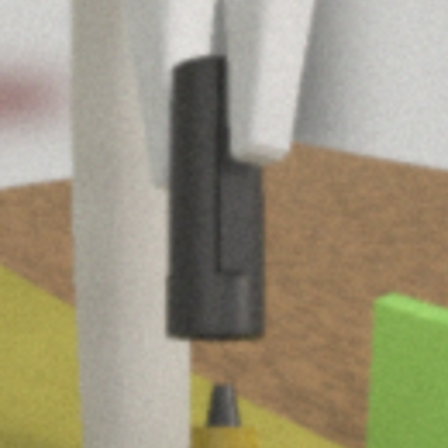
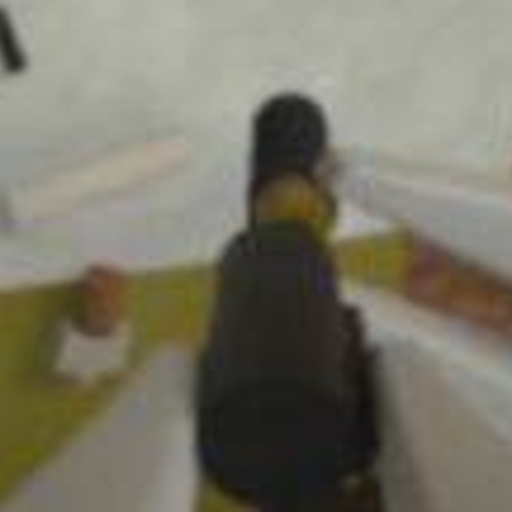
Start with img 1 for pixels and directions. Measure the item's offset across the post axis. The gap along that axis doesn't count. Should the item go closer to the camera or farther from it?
Closer

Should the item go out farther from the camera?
No

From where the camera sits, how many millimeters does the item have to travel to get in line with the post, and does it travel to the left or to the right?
1 mm, to the right

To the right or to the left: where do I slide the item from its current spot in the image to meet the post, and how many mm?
To the right, 1 mm

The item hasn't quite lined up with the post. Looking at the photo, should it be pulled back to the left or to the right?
It should be pulled back to the right.
